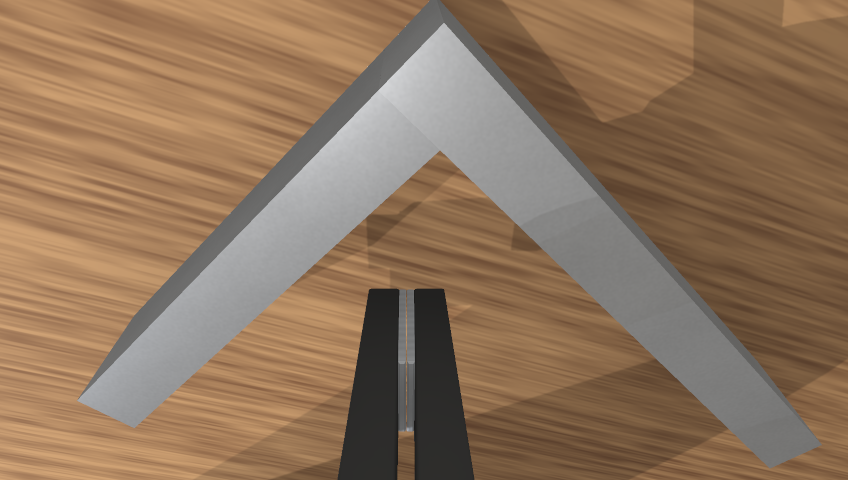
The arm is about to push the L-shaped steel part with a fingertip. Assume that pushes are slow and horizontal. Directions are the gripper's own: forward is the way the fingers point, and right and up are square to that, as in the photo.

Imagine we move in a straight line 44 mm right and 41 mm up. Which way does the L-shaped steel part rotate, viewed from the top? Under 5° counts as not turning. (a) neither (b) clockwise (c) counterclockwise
a

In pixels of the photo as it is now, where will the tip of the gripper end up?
[631, 165]

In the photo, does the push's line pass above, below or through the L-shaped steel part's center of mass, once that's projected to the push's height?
Through it
